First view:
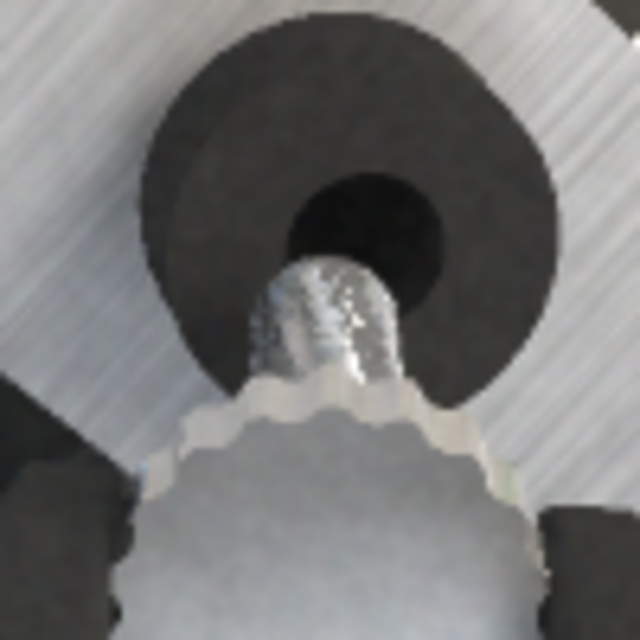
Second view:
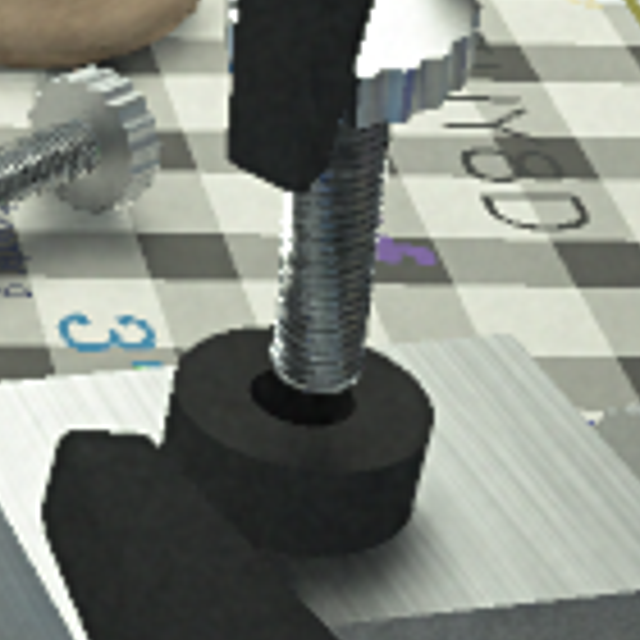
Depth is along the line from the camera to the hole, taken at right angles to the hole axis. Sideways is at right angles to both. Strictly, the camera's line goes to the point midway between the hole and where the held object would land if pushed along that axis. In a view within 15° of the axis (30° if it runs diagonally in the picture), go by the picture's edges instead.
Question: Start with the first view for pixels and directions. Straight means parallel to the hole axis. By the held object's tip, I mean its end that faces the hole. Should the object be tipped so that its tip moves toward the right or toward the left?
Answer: Its tip should move toward the left.
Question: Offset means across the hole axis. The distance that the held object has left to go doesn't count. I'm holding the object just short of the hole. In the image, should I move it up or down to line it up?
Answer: up
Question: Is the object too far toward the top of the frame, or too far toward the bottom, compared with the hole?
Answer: Too far toward the bottom
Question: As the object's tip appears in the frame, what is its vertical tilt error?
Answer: Tip tilted down
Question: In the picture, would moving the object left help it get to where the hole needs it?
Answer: No
